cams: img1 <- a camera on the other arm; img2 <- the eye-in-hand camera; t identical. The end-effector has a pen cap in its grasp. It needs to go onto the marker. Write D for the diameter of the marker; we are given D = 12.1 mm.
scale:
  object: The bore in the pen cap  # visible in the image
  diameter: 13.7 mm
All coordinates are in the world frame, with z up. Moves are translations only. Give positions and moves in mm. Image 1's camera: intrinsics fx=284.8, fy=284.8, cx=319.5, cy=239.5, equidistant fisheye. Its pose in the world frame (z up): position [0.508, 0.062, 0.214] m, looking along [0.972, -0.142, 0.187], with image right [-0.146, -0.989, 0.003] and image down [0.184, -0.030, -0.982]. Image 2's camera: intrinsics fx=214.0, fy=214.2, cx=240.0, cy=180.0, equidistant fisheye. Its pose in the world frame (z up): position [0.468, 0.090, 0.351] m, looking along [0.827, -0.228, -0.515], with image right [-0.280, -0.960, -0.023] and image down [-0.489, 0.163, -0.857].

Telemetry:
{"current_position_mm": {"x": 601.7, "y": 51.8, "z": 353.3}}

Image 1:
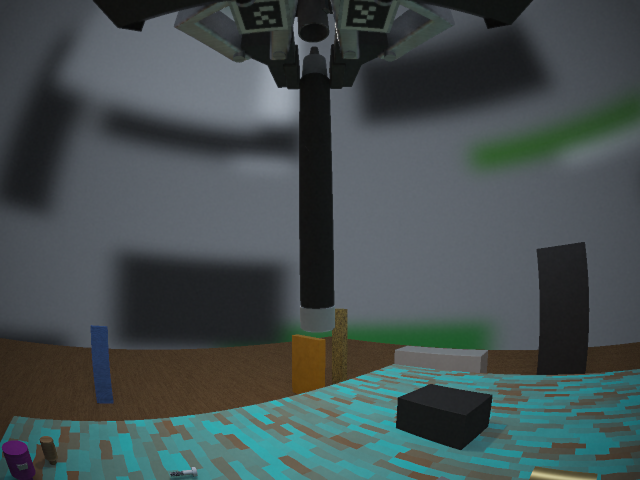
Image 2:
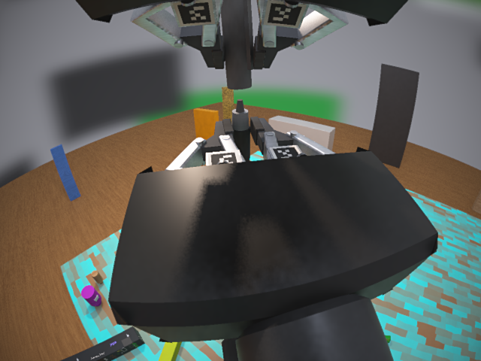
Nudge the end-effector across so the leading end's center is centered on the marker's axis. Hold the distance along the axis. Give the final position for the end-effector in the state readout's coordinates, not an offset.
{"x": 603.5, "y": 51.3, "z": 353.6}
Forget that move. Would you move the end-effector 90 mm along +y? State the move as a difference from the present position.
{"x": 0.0, "y": 90.0, "z": 0.0}
